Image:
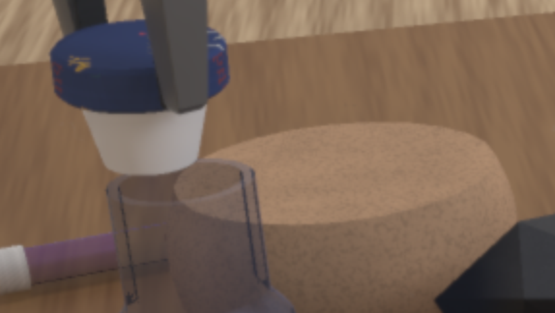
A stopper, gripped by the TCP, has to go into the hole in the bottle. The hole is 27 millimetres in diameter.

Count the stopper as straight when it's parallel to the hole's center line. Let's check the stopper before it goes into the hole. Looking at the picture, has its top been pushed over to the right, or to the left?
Right

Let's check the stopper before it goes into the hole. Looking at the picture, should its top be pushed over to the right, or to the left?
Left

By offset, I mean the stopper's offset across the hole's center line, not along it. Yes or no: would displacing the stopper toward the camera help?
No

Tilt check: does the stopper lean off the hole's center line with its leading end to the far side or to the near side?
far side

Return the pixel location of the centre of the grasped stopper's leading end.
[151, 159]

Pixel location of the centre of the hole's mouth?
[180, 181]

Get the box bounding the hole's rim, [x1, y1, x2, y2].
[118, 162, 242, 201]

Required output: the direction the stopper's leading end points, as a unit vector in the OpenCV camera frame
[-0.01, 0.90, 0.44]

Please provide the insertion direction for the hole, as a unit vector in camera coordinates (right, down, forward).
[0.04, 0.91, 0.41]

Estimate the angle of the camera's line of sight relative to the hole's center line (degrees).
72°

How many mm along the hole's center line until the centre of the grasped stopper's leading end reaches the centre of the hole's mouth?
6.7 mm

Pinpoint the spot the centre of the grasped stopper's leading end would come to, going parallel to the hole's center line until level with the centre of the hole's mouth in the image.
[155, 188]
